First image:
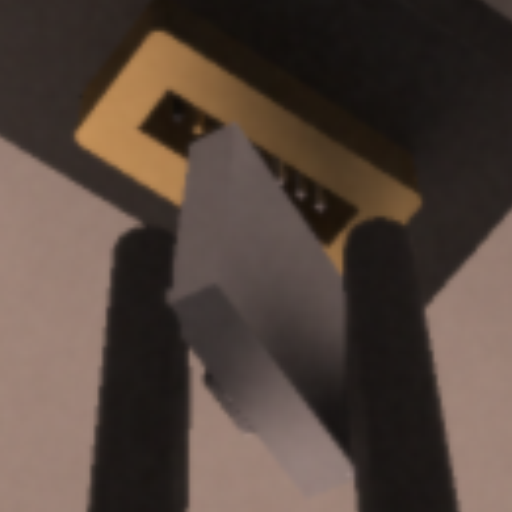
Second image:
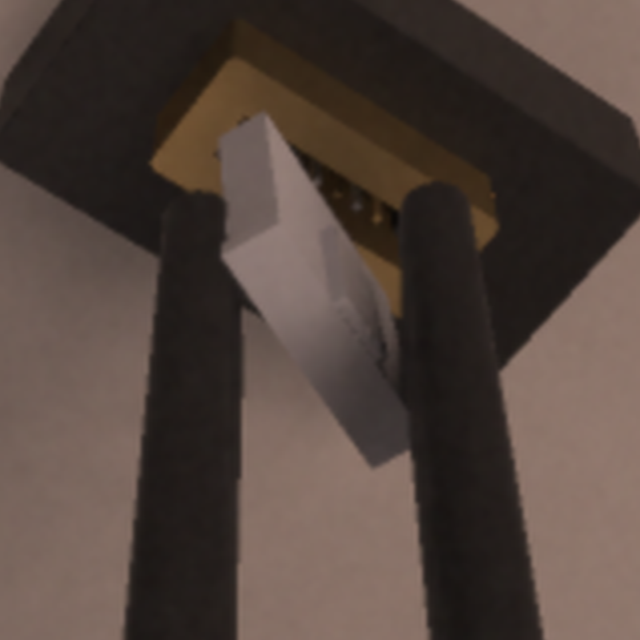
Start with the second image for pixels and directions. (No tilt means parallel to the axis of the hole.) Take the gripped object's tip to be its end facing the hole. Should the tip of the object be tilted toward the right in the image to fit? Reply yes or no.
yes
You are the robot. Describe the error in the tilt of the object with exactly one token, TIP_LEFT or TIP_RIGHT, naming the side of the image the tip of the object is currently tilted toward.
TIP_LEFT
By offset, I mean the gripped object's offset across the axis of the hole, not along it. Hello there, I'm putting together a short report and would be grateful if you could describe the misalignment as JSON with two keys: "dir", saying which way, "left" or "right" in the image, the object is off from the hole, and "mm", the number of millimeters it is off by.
{"dir": "left", "mm": 2.3}
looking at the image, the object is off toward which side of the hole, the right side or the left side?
the left side
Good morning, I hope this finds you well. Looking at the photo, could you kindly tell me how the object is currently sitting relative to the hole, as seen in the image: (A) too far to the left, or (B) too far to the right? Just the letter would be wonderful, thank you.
A
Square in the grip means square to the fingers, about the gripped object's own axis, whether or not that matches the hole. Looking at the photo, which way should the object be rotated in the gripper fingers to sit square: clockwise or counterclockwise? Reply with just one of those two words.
clockwise
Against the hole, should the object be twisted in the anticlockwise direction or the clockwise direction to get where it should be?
anticlockwise
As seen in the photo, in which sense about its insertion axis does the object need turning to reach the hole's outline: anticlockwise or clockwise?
anticlockwise
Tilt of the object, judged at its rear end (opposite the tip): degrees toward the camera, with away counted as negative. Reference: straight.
5°
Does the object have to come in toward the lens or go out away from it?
out
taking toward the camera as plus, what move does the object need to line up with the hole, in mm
-1.8 mm
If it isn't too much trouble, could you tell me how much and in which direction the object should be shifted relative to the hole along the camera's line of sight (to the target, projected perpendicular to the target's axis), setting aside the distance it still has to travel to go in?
1.8 mm away from the camera
